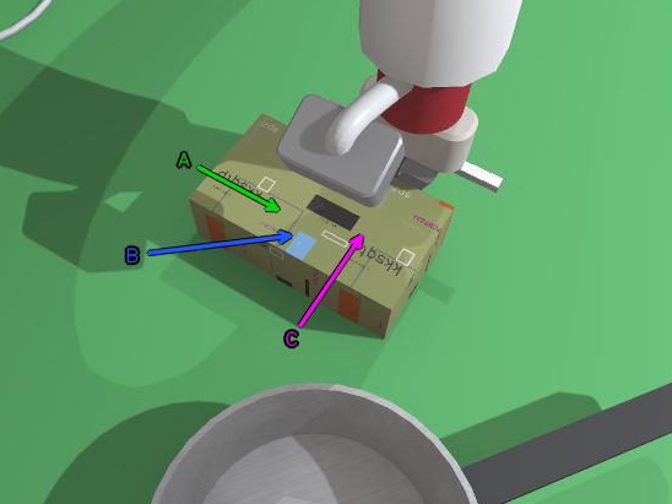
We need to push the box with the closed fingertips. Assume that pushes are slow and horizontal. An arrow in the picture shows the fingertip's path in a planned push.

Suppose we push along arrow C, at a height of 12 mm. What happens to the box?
It slides, and turns counterclockwise by about 20° (seen from above).
